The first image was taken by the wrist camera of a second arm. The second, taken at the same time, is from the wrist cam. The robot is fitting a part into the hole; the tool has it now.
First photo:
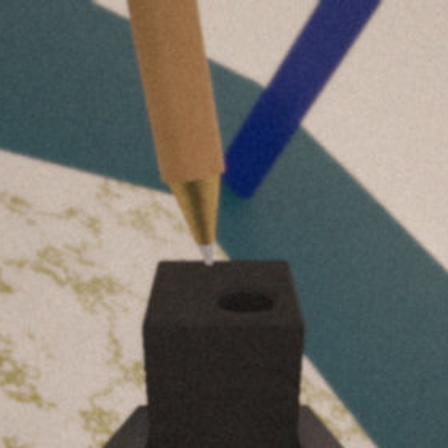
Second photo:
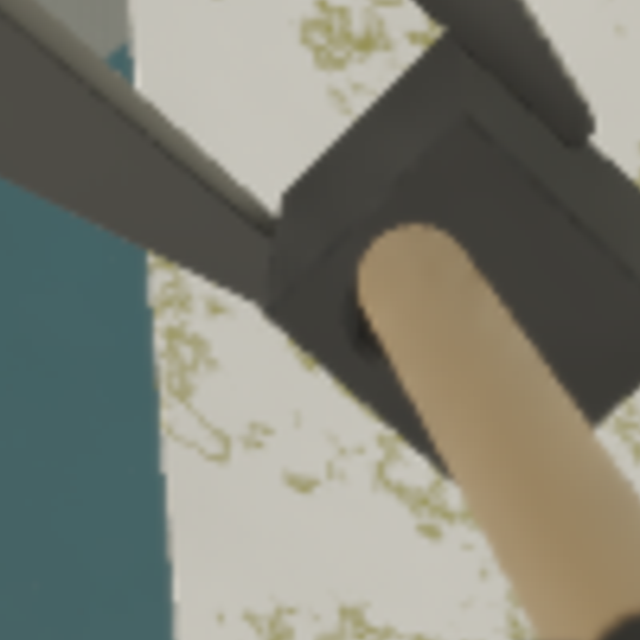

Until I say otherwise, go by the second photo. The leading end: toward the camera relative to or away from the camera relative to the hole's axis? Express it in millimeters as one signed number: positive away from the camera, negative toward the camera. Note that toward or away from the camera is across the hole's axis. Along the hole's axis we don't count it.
-12.1
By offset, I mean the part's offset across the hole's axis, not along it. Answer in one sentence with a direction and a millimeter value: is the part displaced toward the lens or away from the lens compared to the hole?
It is displaced 12.1 mm toward the lens.
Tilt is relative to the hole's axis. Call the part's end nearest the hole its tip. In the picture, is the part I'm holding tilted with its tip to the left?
Yes
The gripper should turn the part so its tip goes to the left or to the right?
So the tip goes to the right.
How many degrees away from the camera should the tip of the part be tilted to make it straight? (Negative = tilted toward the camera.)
-5°
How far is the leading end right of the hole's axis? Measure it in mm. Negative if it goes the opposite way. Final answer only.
-2.2
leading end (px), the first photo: [209, 264]
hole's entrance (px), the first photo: [245, 298]
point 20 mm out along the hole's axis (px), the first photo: [247, 208]
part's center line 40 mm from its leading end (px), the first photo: [169, 39]
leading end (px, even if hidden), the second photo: [391, 243]
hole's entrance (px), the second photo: [408, 315]
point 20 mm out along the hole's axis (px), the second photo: [406, 377]
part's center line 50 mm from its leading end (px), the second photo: [468, 367]
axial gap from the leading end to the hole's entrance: 11.5 mm
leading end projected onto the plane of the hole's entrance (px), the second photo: [392, 212]
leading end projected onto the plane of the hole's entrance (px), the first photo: [210, 317]
